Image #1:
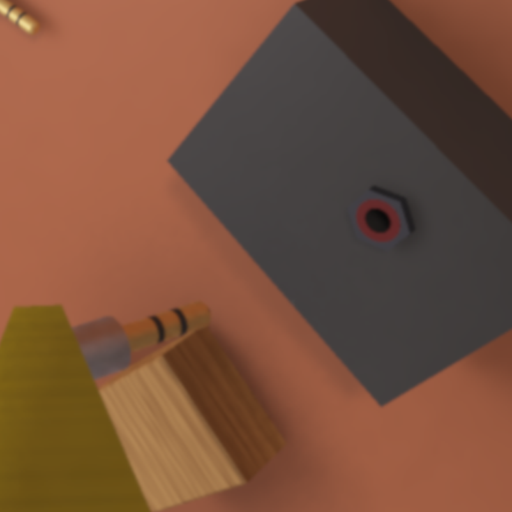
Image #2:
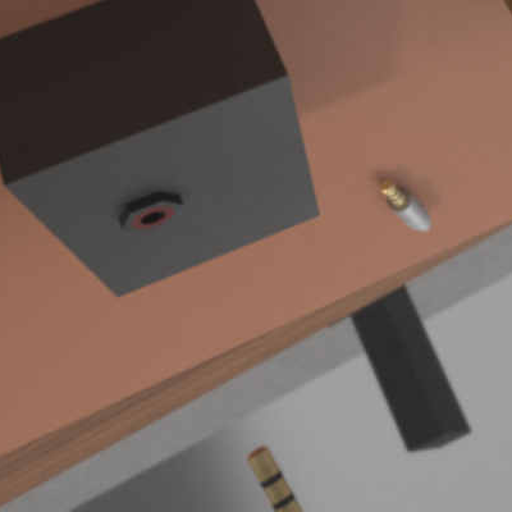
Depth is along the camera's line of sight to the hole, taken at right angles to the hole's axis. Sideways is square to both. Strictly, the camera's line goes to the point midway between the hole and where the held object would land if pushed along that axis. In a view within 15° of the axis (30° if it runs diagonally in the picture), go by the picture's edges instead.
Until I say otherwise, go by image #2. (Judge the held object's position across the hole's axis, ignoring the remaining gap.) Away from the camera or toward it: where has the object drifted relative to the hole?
Away from it
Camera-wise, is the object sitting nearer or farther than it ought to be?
farther
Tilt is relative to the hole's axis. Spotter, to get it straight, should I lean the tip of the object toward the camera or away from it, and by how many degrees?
Away from the camera, 14.4°
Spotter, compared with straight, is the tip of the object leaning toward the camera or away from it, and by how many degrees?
Toward the camera, 14.4°
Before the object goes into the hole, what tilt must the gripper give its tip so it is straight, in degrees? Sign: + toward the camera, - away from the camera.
-14.4°
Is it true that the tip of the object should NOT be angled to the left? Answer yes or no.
yes
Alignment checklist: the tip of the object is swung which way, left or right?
left
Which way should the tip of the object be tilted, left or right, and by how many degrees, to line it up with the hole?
Right, 9.2 degrees
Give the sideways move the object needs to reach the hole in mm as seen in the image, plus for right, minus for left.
-3 mm
